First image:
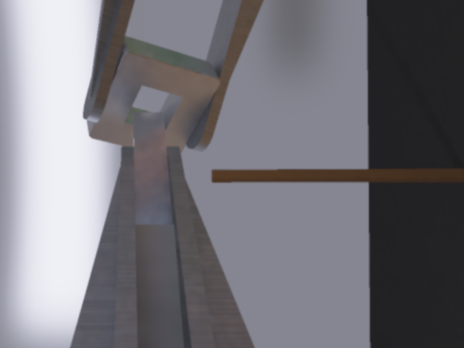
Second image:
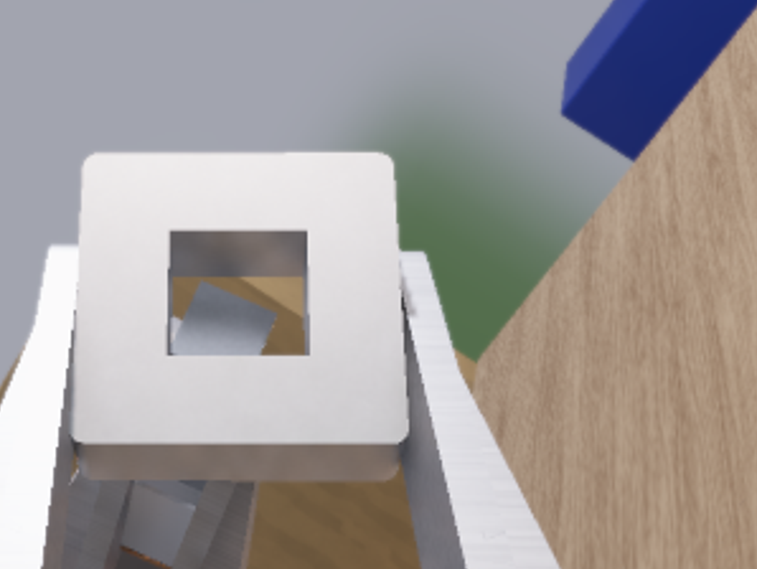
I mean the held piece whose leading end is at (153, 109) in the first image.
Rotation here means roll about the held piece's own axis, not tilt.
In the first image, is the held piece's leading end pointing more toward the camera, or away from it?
Toward
